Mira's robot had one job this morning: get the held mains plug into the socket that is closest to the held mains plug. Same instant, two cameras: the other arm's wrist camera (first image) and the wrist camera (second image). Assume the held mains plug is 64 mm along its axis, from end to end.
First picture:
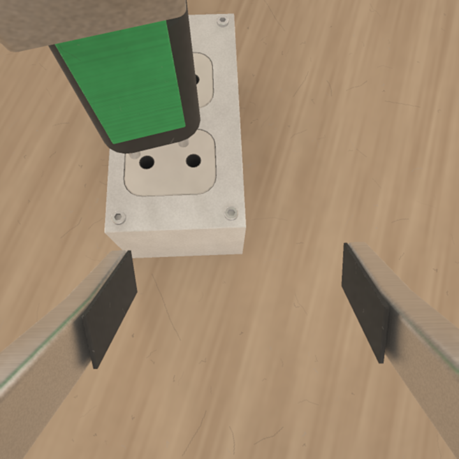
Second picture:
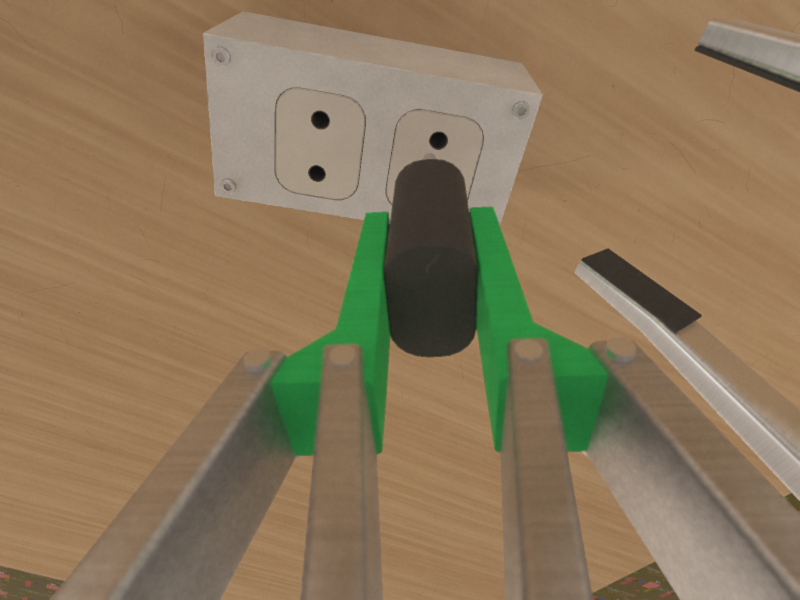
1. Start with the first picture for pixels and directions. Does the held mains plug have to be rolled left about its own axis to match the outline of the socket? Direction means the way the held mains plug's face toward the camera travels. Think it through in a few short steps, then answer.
Across its tip, its midline runs from (129, 156) to (188, 141)
Matched to the socket, that would run from (129, 149) to (189, 147)
So it's rolled about 13° right
=> Yes
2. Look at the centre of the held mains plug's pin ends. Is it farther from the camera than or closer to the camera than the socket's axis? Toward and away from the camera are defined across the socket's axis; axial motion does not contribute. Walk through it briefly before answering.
The first picture: tip at (159, 148), socket at (170, 161)
The second picture: tip at (430, 186), socket at (432, 167)
Let g be the gap along the axis, d the offset away from the first picture's camera, and s the offset to the right in the first picture
s ≈ -2.4 mm
In the first picture it looks 5.6 mm out along the axis: 0.48 g + 0.87 d + 0.01 s = 5.6
In the second picture it looks -1.0 mm across the axis (right is positive): -1.0 d - 0.04 s = -1.0
Solving: g = 9.7 mm, d = 1.1 mm
=> Farther
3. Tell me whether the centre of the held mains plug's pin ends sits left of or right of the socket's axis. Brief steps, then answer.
Tip at (159, 148), socket at (170, 161)
Gap along the axis ≈ 9.6 mm
Pushed straight in, it lands at (163, 160)
Its miss has a component of 6.0 px left
Scale that way ≈ 2.46 px/mm
Offset = 6.0 / 2.46 = 2.4 mm
=> Left
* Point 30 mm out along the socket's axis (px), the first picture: (157, 119)
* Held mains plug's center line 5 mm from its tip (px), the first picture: (157, 142)
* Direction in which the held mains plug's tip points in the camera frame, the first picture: [0.00, 0.31, 0.95]
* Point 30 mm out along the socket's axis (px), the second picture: (434, 207)
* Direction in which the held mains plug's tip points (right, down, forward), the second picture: [0.05, -0.61, 0.79]
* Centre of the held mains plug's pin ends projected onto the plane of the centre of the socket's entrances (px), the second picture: (430, 174)
